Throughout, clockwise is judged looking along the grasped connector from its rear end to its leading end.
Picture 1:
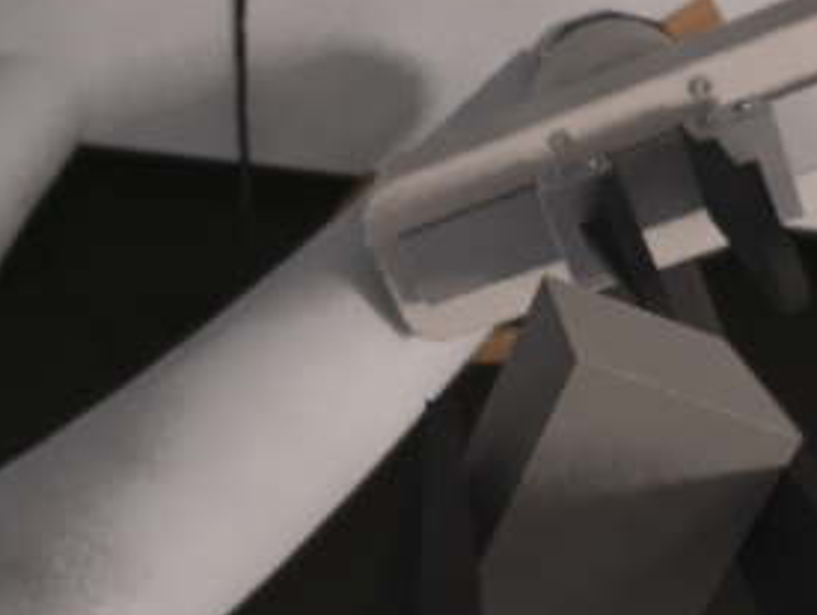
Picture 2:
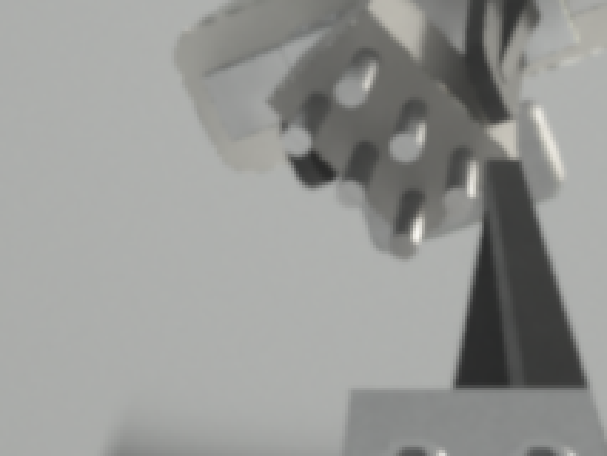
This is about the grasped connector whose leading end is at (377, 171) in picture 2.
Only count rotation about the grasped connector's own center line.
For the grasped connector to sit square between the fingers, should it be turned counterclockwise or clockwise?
Counterclockwise
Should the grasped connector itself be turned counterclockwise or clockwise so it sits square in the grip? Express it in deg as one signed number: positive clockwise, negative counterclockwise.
-21
